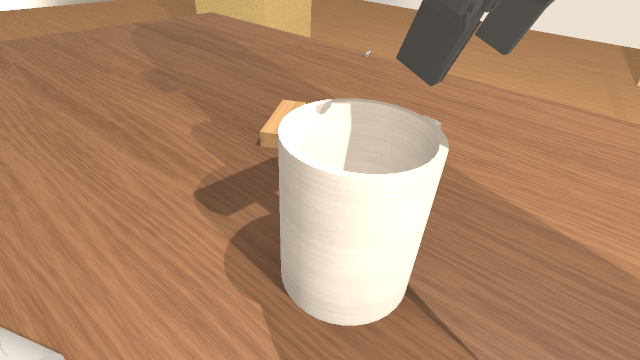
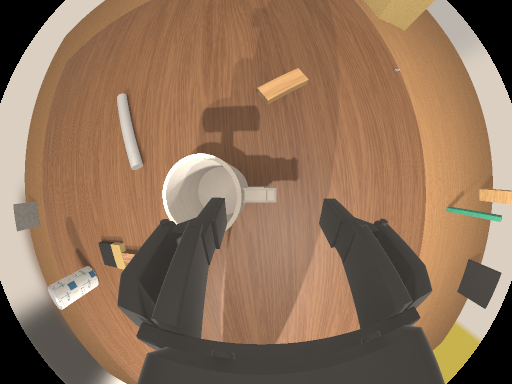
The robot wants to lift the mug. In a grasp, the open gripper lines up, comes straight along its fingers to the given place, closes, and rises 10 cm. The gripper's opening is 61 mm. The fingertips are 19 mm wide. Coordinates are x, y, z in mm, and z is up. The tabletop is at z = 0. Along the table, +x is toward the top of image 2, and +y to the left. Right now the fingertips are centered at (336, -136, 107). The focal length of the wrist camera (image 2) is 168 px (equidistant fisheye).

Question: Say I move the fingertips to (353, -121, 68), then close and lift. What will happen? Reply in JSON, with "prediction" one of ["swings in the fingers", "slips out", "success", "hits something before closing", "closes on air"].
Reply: {"prediction": "success"}

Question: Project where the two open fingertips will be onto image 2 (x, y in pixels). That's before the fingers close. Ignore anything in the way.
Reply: (217, 184) and (288, 184)
